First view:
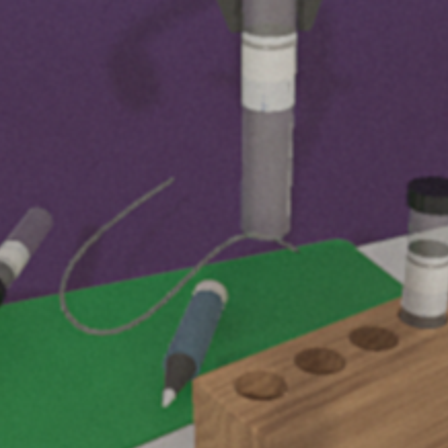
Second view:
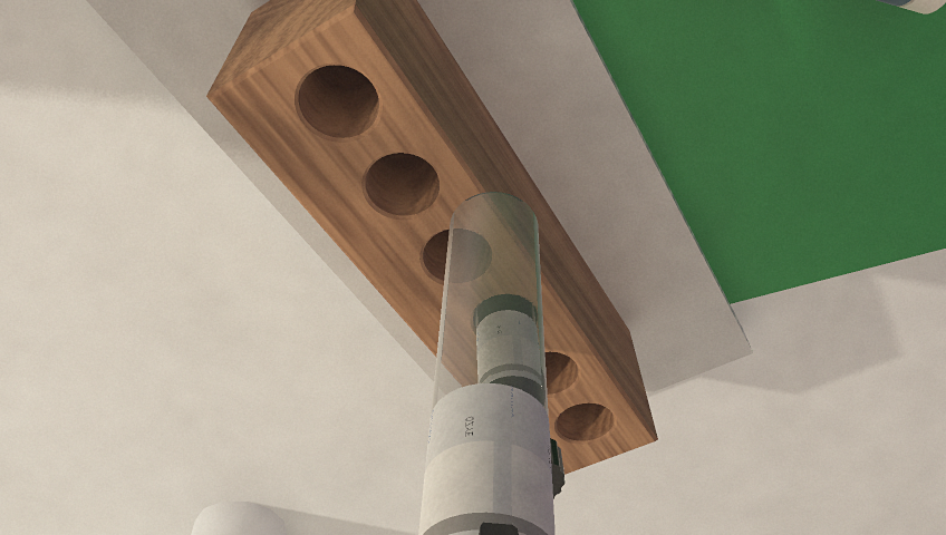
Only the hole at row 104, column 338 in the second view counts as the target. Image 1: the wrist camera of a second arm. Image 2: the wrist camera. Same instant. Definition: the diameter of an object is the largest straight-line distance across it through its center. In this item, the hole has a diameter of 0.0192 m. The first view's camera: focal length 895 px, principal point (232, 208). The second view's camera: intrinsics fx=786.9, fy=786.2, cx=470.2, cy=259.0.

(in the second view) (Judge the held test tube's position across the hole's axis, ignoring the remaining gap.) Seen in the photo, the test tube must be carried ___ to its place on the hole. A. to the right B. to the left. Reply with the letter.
B
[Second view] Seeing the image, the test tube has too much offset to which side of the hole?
The right
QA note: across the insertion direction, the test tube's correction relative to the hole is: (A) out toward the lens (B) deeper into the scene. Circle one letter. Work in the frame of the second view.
A
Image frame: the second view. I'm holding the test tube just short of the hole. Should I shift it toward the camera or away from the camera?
I should shift it toward the camera.
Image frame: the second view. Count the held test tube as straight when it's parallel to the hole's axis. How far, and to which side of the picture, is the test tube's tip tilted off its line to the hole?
3° to the right
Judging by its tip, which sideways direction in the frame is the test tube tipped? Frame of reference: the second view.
Right
